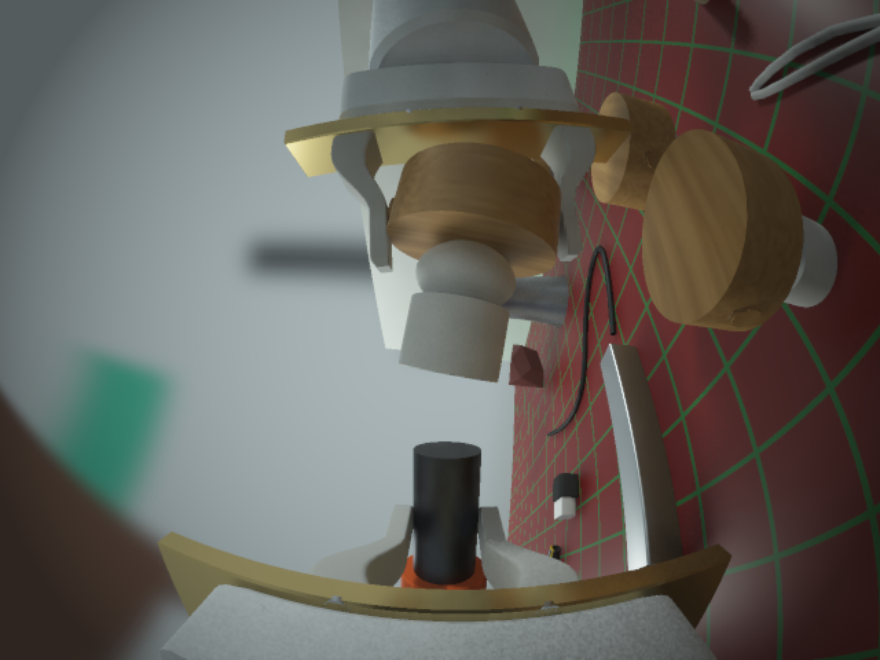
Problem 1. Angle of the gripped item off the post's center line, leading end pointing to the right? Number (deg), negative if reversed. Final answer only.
-10
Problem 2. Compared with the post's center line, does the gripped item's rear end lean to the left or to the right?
Right
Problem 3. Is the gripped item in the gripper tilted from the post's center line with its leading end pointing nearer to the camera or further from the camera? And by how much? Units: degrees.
Nearer, 1 deg
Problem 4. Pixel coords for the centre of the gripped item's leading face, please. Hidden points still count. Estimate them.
[447, 373]
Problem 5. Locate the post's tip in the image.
[447, 449]
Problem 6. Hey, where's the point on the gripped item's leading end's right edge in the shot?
[497, 382]
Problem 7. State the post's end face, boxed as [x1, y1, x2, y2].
[413, 441, 481, 458]
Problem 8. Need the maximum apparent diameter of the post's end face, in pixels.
68 px
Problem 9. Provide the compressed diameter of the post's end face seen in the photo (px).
17 px
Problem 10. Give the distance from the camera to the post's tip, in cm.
9.6 cm
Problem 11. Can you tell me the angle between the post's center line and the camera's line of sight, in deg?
75 deg
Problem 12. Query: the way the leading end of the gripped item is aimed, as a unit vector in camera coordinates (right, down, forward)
[-0.19, 0.98, -0.10]
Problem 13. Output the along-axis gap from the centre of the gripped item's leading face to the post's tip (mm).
21.1 mm
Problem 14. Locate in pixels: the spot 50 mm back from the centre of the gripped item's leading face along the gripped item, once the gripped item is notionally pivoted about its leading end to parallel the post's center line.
[450, 202]
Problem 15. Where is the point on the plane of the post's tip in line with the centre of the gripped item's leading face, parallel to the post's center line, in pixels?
[446, 449]
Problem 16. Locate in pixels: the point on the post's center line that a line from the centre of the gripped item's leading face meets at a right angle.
[449, 373]
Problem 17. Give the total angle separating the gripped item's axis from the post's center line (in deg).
10 deg
